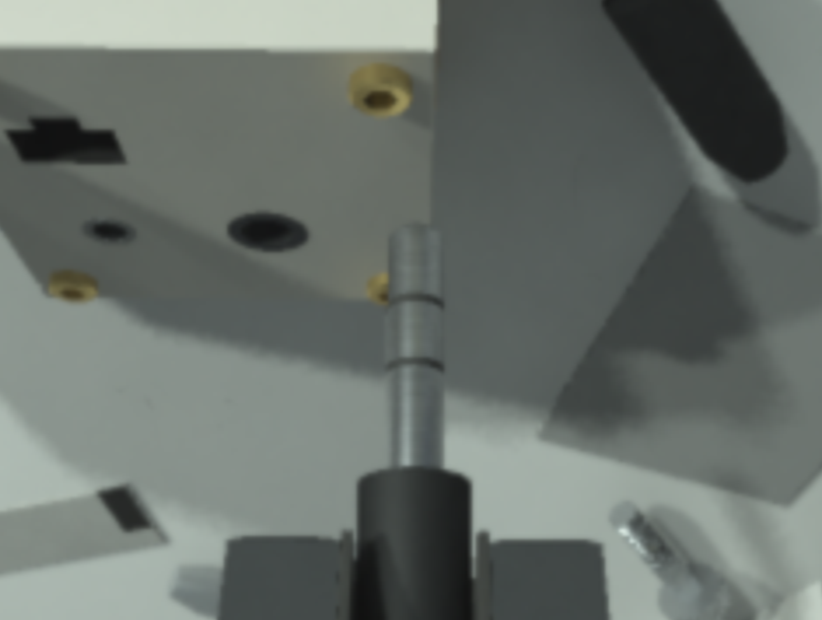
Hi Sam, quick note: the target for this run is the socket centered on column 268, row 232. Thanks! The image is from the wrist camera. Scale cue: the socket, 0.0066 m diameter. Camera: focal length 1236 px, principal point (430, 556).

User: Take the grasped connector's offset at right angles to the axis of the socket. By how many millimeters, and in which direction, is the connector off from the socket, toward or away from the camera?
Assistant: 14 mm toward the camera

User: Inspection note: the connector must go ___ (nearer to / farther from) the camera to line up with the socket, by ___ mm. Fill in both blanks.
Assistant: Farther from, 14 mm

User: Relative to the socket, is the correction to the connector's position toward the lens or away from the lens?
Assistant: Away from the lens

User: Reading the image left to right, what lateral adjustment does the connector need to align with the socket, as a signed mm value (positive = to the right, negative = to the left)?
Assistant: -18 mm

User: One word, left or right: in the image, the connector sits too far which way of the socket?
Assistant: right
